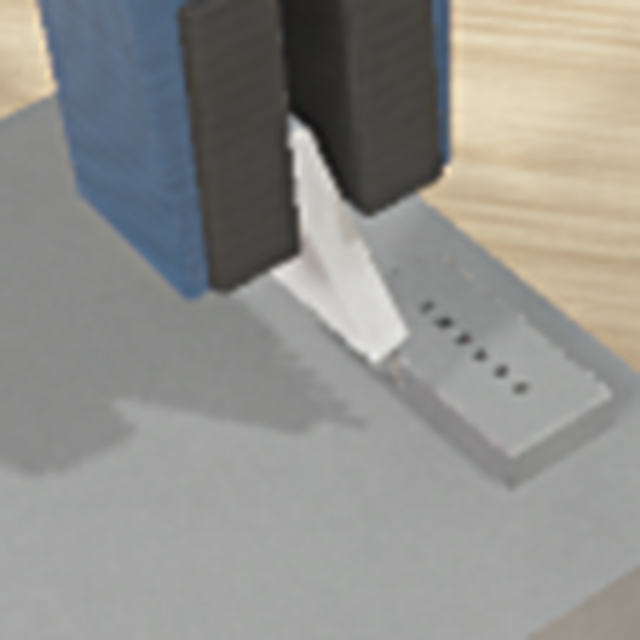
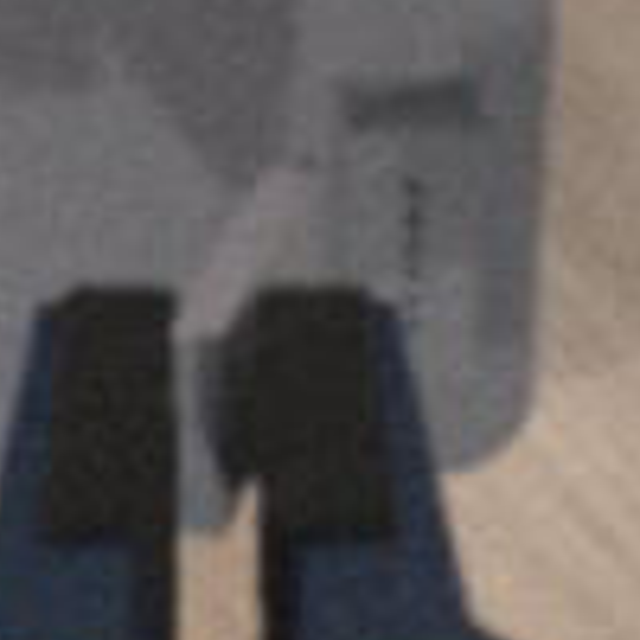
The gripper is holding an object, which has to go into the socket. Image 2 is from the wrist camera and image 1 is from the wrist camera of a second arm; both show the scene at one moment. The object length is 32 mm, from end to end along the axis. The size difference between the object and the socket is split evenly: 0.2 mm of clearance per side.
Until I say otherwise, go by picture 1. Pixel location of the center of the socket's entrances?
(471, 345)

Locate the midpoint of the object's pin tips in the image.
(357, 346)

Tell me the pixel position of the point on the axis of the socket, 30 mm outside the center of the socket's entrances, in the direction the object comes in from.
(454, 68)

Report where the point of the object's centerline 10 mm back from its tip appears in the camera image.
(319, 271)

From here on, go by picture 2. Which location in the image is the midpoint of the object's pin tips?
(307, 231)

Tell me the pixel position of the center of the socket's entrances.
(413, 259)

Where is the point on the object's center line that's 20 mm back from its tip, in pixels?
(243, 352)

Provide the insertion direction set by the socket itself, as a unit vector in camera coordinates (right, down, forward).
[-0.02, -0.53, 0.85]

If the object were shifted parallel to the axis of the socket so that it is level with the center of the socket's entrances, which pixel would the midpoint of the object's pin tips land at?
(306, 216)

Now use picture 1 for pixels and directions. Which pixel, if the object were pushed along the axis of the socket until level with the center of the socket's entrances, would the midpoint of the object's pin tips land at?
(359, 367)

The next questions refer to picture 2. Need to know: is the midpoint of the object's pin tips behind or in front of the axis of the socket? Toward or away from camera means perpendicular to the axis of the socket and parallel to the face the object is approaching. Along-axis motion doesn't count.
In front

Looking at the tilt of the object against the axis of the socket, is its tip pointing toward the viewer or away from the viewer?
Away

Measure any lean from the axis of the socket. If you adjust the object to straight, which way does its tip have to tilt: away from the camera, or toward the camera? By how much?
Toward the camera, 5 degrees

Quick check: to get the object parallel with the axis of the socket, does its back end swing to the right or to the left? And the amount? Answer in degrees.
15 deg right

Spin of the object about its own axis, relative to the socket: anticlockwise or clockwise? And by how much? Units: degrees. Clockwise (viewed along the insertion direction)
2 deg clockwise

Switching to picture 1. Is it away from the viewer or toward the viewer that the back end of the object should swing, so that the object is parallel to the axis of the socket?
Away

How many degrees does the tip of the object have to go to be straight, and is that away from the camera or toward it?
6°, toward the camera
